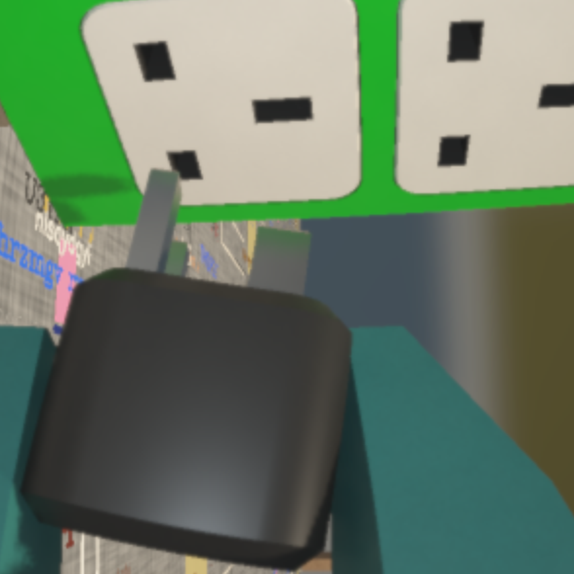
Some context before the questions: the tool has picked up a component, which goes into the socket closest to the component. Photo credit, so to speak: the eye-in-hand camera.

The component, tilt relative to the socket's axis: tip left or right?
Right
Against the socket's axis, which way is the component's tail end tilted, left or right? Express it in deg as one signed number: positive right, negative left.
-5
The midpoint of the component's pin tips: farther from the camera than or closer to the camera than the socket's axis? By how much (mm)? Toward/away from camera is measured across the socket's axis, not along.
Farther, 11.8 mm
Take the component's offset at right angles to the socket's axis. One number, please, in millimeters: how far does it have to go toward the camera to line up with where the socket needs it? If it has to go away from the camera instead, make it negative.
+11.8 mm
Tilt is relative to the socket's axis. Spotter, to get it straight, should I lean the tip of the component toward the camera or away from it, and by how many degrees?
Away from the camera, 11°
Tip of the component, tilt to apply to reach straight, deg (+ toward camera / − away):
-11°
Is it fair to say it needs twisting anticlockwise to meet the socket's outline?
Yes
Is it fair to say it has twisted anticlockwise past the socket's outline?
No
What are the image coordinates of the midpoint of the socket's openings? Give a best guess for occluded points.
(232, 113)
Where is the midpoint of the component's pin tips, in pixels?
(234, 225)
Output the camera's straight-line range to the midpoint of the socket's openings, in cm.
10.4 cm
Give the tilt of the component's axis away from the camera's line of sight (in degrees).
64°
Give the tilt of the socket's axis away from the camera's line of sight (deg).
44°
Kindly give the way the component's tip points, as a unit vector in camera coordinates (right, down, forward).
[0.18, -0.84, 0.52]
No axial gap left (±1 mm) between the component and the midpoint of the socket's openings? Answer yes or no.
No
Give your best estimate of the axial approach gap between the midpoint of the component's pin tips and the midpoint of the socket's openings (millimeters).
12.0 mm
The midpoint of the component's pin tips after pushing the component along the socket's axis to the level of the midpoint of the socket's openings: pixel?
(238, 166)
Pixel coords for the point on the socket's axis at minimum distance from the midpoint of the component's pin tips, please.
(227, 173)
